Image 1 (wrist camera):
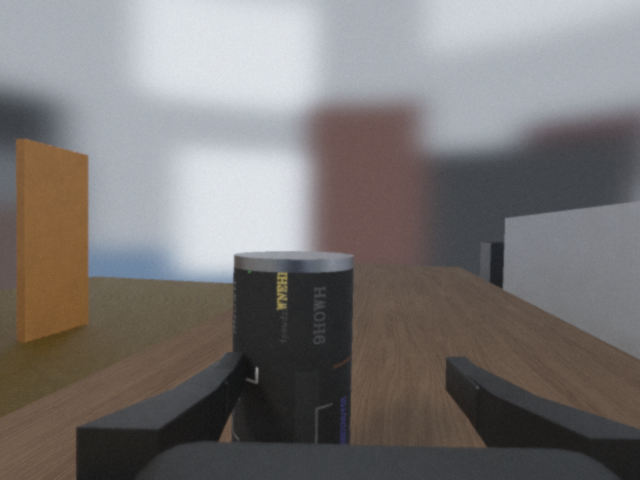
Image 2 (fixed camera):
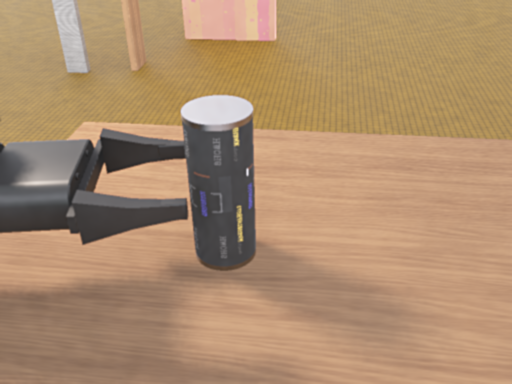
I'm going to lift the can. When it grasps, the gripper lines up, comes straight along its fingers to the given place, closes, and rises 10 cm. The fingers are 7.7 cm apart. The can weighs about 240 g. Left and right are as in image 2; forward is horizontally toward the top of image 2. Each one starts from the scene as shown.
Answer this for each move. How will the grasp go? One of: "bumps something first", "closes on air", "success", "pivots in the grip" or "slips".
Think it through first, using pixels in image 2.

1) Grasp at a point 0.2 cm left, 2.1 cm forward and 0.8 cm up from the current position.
Open fingertips: (191, 131) and (187, 179)
Their height above the table: 9.8 cm
Way in: clear.
The fingers overlap it by 0.3 cm from their tips.
They meet a corner or a slope.
That's too steep for friction to hold.
Answer: slips

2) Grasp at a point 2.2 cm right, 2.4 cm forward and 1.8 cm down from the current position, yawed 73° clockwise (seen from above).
Open fingertips: (174, 189) and (266, 170)
Their height above the table: 7.3 cm
Way in: clear.
The fingers overlap it by 2.6 cm from their tips.
Width at the pads: 5.2 cm
Once gripped, the pads press on it head-on.
Weight: about 240 g
Center of mass: (221, 186)
The pads can hold that.
Answer: success
